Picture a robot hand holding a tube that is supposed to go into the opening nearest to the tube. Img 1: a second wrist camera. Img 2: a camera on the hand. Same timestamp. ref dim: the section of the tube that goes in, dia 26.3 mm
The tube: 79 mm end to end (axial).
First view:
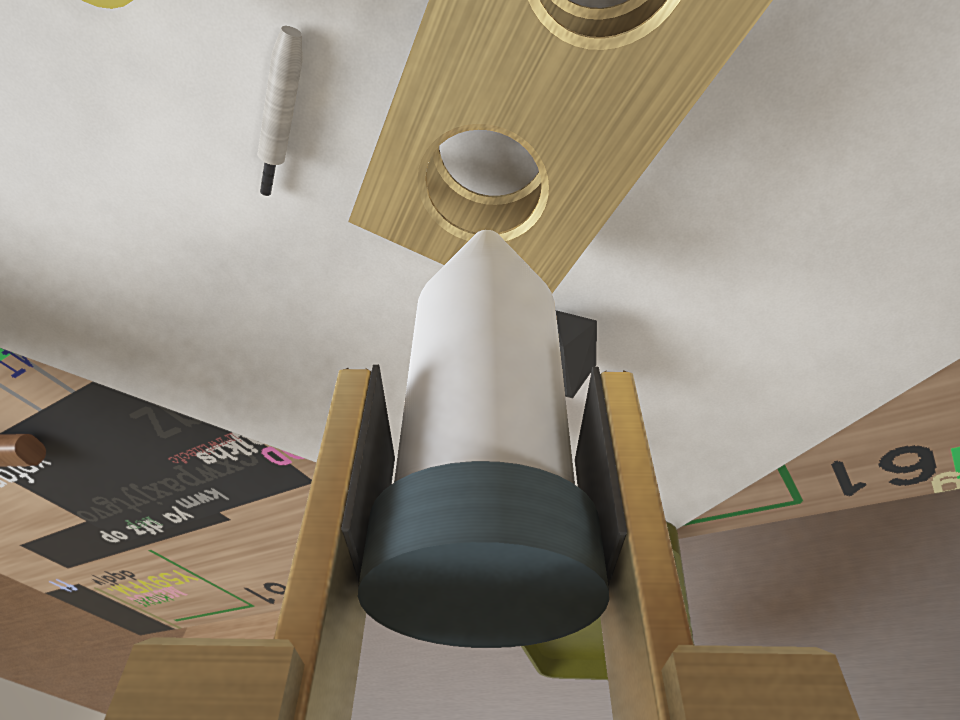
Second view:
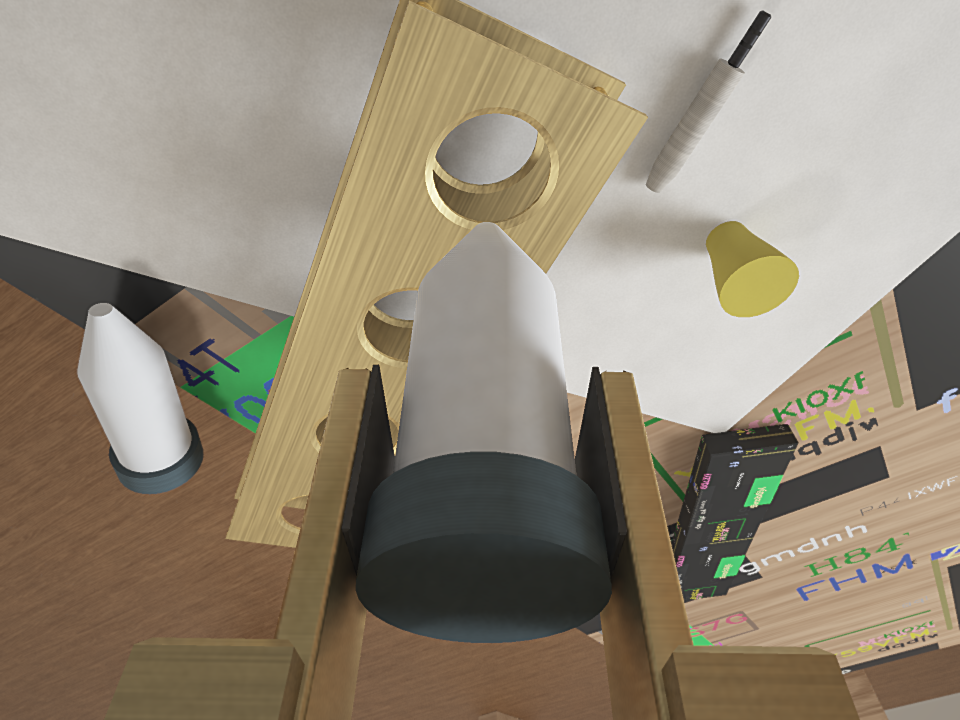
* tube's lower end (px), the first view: [486, 242]
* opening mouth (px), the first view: [482, 188]
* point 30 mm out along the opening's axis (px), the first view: [465, 260]
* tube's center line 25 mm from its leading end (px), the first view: [486, 319]
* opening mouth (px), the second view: [492, 174]
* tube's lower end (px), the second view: [486, 235]
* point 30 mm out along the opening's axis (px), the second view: [508, 245]
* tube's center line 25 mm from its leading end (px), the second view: [486, 311]
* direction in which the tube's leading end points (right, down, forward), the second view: [0.01, -0.71, 0.70]
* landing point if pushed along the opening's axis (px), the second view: [476, 178]
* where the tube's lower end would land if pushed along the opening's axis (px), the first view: [498, 185]

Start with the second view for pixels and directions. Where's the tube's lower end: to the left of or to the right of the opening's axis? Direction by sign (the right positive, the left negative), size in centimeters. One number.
-0.39

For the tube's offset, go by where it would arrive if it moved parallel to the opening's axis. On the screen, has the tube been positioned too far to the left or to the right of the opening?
It has been positioned too far to the left.

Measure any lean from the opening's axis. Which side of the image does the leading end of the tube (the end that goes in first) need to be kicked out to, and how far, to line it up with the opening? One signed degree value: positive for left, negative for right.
6°

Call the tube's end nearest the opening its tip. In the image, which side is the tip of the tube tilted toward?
Right

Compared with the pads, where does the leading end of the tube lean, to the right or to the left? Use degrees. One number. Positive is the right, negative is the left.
0

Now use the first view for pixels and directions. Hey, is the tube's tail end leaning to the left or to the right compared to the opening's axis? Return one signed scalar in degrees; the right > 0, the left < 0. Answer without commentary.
6
